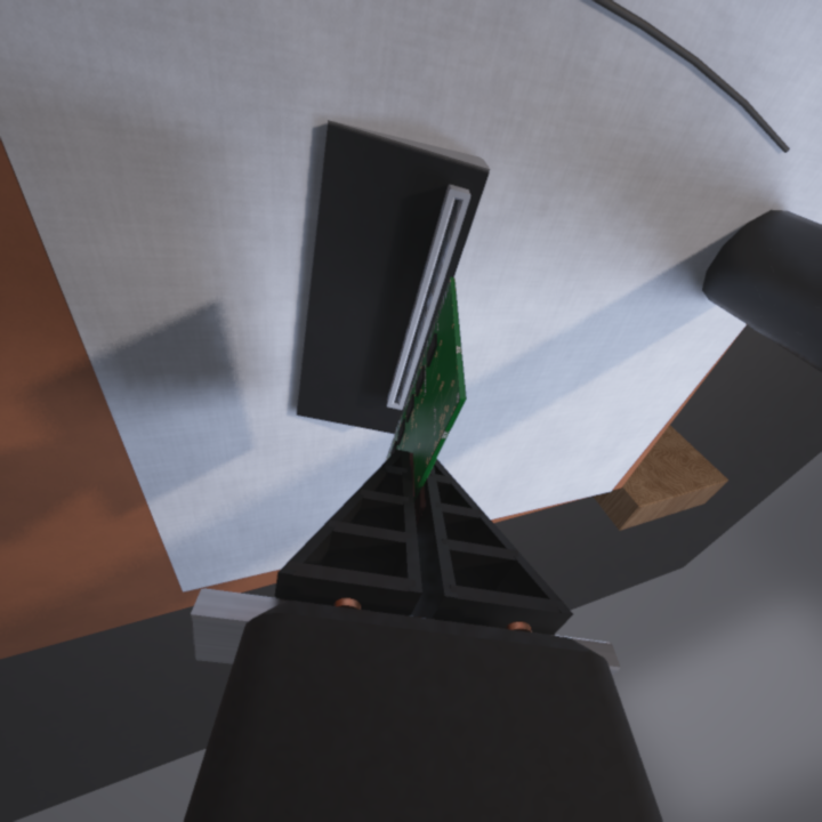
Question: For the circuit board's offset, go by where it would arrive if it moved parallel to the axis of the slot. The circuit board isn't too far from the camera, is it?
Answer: Yes, it is.

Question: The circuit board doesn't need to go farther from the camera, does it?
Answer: No, it doesn't.

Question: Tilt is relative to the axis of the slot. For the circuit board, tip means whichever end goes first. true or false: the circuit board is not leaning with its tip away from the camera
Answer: true

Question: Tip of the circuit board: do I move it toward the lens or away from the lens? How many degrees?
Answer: Away from the lens, 6°

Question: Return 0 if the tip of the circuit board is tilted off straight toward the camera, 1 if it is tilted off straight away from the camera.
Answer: 0

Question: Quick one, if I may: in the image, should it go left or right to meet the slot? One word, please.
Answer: right
